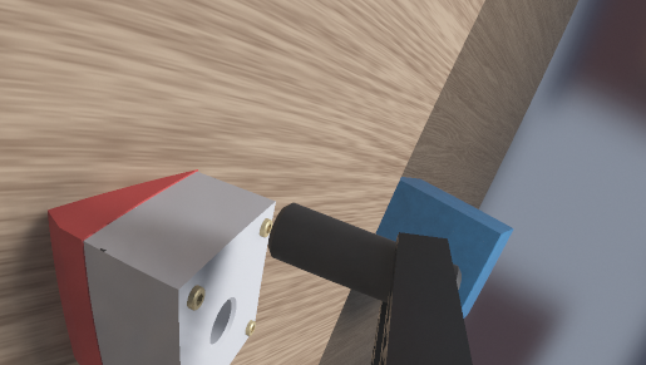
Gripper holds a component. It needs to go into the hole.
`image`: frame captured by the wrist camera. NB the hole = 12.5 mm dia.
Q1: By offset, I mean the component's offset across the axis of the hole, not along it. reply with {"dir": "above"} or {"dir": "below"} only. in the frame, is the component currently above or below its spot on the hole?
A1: {"dir": "above"}

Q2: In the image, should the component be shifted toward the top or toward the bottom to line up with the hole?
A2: Toward the bottom

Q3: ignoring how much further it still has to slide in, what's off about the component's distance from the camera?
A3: it's too close
